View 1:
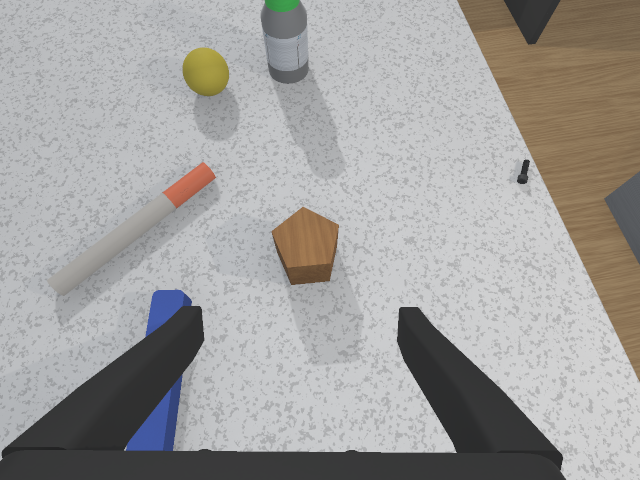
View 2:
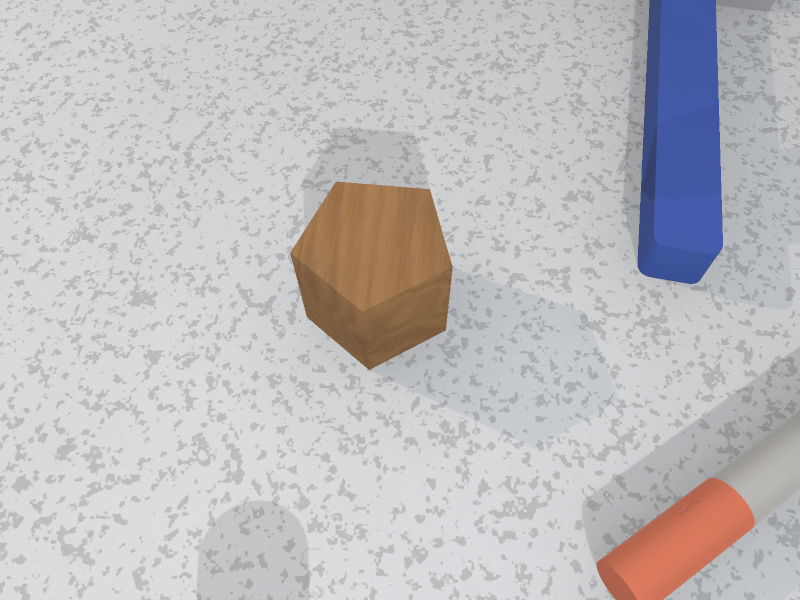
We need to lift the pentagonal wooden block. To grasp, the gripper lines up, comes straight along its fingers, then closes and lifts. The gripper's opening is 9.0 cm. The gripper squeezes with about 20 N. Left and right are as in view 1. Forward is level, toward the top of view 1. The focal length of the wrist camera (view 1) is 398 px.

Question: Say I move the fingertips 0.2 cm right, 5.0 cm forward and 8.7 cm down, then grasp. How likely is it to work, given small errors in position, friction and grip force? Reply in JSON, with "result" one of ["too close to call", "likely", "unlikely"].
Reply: {"result": "too close to call"}
